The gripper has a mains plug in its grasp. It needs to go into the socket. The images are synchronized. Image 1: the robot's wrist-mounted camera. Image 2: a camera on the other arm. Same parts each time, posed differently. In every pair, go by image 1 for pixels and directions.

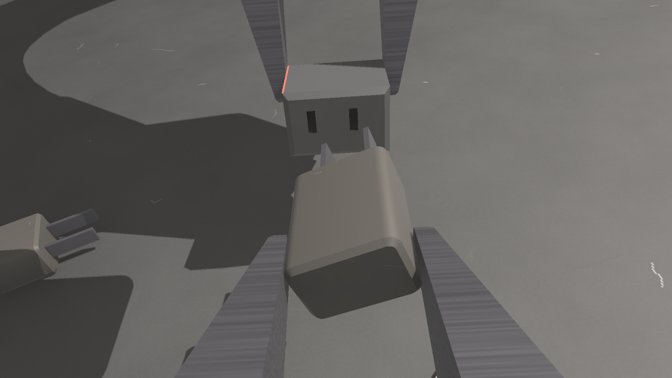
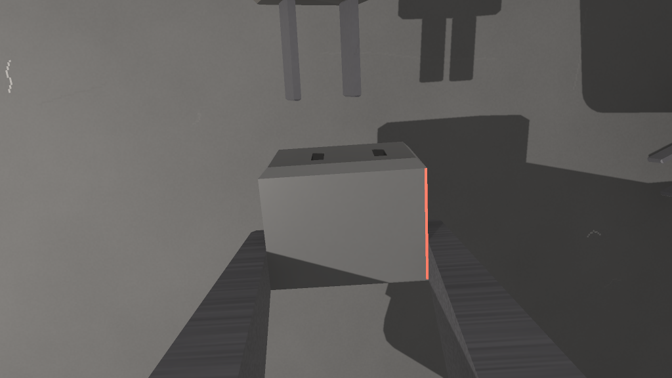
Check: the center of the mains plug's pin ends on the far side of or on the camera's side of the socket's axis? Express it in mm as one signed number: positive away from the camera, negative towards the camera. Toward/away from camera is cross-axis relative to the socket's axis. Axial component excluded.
+1.7

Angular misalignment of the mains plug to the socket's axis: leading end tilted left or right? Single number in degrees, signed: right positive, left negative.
+1.1
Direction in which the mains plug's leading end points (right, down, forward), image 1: [0.01, -0.60, 0.80]
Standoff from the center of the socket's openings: 11.5 mm

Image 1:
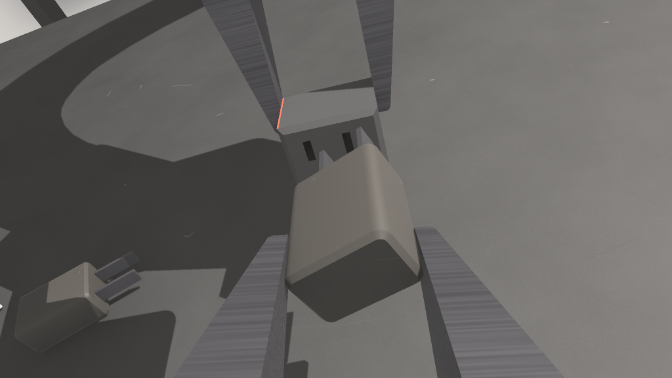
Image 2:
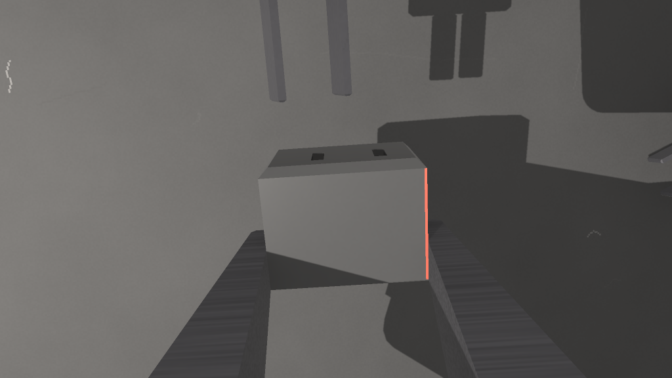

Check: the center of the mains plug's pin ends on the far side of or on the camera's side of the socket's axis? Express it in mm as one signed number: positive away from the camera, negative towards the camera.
-7.0

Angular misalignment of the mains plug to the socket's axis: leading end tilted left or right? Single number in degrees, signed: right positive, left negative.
0.0
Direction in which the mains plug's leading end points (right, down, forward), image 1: [-0.01, -0.58, 0.82]
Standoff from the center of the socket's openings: 12.3 mm

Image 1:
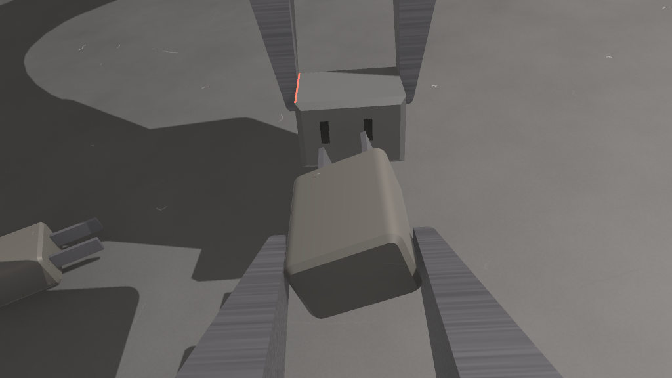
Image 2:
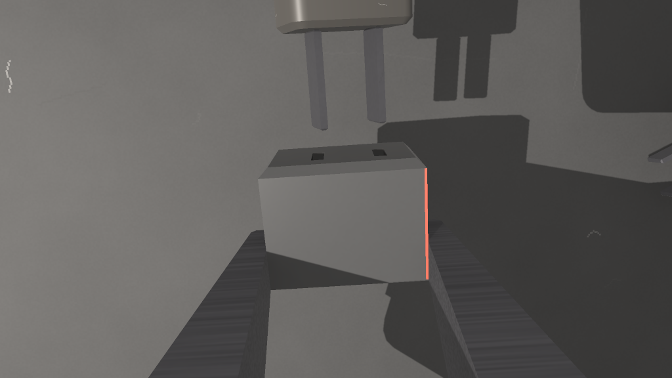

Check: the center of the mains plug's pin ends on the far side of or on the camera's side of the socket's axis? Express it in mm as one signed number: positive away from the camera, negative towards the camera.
+2.3

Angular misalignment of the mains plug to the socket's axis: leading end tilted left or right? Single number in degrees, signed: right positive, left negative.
0.0
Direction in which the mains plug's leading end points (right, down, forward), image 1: [-0.01, -0.57, 0.82]
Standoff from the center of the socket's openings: 5.7 mm
